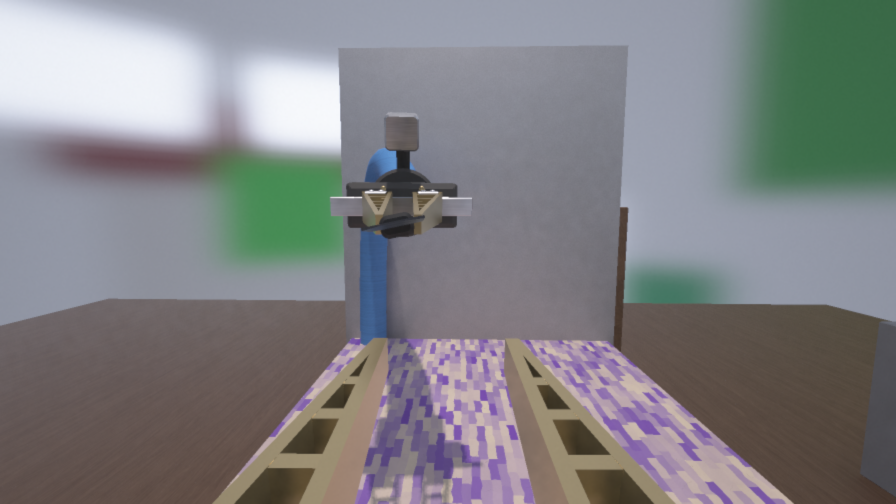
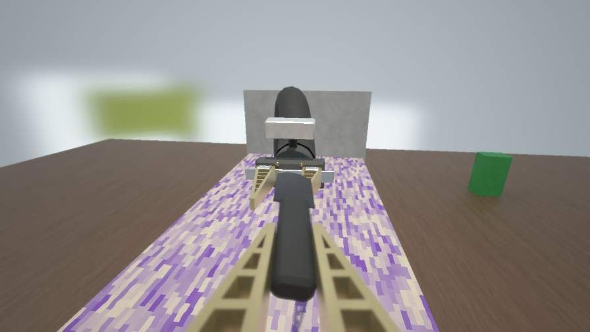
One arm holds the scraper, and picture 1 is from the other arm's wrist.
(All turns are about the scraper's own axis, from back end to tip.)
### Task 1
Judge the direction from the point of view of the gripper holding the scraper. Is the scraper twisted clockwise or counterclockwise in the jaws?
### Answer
clockwise
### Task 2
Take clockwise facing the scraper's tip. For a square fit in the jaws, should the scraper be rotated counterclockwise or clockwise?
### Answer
clockwise
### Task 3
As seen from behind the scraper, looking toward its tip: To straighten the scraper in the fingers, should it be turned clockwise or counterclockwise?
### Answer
counterclockwise
